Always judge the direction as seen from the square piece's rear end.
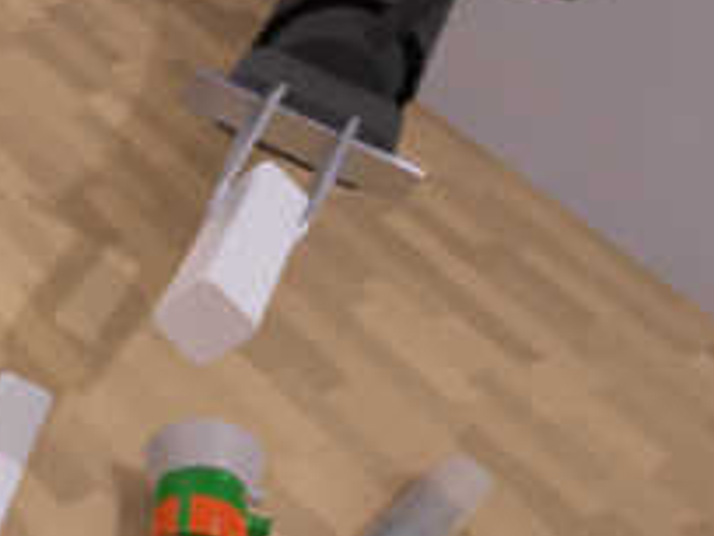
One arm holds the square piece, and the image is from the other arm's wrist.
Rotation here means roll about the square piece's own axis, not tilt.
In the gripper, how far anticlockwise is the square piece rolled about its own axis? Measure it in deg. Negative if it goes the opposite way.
19
